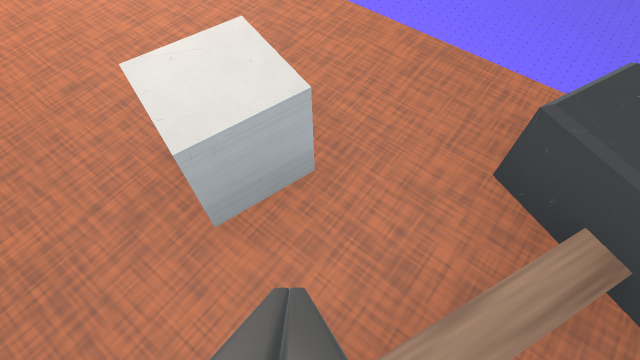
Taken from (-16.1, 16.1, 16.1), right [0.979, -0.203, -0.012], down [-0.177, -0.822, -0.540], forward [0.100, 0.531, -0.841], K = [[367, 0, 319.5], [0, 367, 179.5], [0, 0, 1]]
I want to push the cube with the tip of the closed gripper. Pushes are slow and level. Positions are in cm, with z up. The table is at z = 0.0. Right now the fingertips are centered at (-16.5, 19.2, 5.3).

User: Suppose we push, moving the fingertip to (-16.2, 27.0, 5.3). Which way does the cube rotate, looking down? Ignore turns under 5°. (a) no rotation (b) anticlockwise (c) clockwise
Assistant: b

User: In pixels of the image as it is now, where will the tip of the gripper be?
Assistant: (265, 103)

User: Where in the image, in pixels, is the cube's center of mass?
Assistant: (228, 123)
